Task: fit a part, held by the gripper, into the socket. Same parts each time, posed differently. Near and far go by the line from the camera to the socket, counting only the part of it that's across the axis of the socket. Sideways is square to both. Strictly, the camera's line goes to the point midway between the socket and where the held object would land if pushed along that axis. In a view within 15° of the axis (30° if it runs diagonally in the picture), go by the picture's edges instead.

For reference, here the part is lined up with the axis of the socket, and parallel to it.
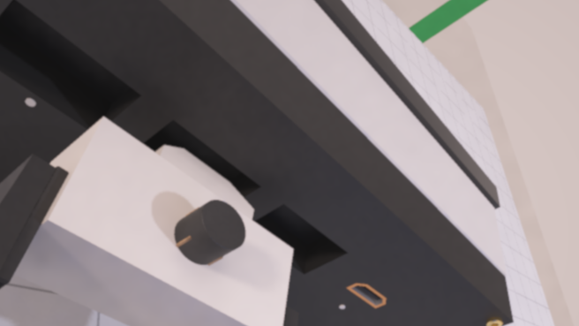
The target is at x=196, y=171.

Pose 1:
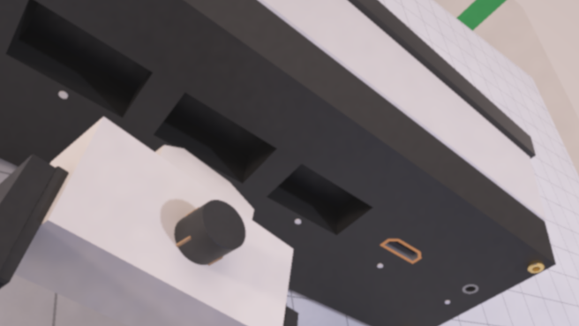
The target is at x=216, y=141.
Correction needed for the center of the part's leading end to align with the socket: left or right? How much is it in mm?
3 mm right

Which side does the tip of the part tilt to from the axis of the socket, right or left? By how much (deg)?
0°

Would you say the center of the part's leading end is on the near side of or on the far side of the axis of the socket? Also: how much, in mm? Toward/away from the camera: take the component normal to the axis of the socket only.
0 mm

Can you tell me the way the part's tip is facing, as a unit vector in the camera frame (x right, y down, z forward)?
[-0.02, -0.77, 0.64]

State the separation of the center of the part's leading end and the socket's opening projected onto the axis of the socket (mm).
15

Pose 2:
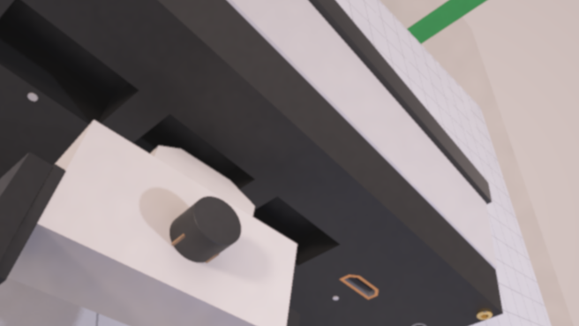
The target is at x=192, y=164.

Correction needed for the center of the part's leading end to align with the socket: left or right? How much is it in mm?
2 mm left

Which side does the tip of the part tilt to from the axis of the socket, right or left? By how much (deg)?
0°

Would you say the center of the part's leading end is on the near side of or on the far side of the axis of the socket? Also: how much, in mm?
3 mm to the near side

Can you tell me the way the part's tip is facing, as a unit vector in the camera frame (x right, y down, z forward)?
[-0.02, -0.77, 0.64]

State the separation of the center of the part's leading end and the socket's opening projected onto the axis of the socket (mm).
6

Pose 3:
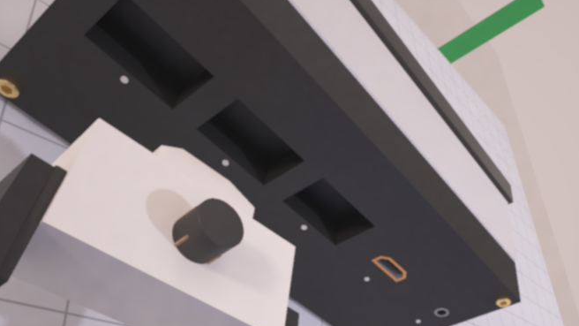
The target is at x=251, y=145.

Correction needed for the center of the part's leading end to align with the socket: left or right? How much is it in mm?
11 mm right

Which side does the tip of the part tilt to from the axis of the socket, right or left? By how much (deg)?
4° left

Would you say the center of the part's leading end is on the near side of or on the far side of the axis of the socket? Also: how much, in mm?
7 mm to the near side

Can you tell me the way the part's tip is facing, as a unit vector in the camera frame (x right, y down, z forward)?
[-0.02, -0.77, 0.64]

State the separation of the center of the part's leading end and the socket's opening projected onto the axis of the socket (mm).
27

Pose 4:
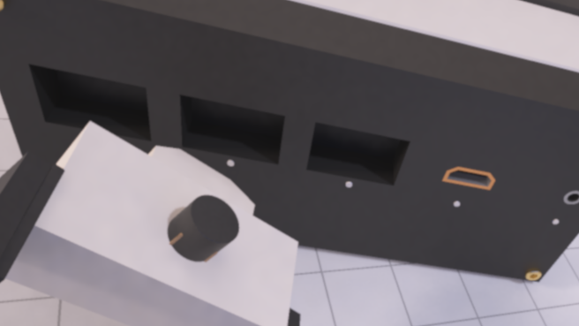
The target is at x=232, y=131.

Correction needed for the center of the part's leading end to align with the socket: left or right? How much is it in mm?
6 mm right

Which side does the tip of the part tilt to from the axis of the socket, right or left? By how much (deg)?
0°

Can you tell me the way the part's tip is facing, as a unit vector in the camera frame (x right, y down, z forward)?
[-0.02, -0.77, 0.64]

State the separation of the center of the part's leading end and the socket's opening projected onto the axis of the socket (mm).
19

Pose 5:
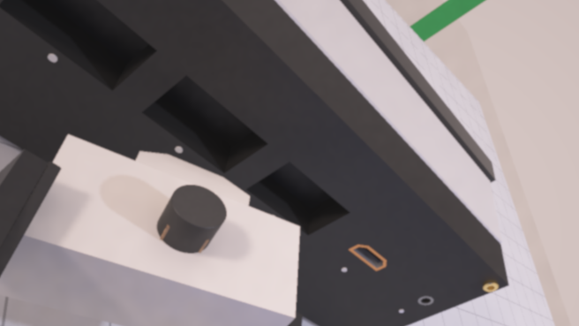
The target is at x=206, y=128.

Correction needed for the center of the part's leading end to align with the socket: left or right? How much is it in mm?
0 mm

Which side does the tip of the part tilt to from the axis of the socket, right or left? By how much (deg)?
2° left

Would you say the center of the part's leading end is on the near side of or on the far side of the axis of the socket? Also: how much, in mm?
4 mm to the far side

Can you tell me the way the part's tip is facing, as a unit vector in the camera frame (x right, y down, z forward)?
[-0.08, -0.73, 0.67]

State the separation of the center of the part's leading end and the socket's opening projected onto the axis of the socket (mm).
16

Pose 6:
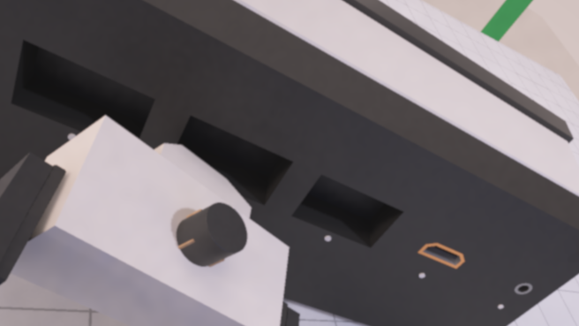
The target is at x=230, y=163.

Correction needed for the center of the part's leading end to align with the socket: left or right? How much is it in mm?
9 mm right

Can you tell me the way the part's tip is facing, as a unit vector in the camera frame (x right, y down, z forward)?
[-0.03, -0.79, 0.61]

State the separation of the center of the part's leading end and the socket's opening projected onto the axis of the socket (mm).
5

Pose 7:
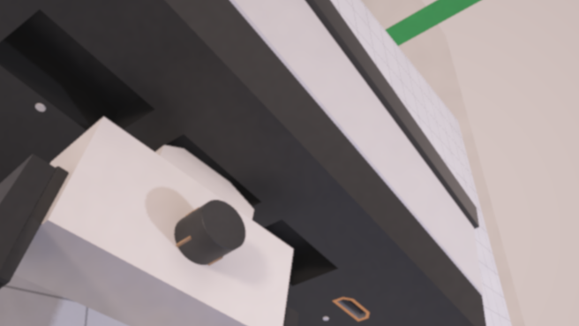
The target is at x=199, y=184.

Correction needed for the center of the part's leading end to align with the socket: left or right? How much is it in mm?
2 mm right

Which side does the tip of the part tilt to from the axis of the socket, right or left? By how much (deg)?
0°

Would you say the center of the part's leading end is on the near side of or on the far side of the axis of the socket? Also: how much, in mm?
3 mm to the near side

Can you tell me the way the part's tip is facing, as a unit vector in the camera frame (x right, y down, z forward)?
[-0.02, -0.77, 0.64]

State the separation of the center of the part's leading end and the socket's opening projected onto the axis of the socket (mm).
0
